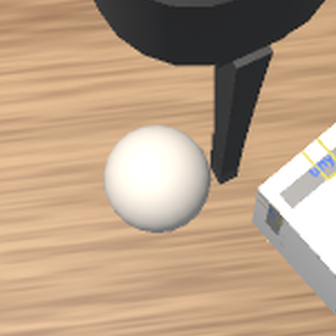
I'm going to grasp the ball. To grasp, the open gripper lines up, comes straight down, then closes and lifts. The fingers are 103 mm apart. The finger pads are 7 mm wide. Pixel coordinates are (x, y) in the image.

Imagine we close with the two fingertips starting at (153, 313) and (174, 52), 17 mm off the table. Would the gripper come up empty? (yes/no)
no
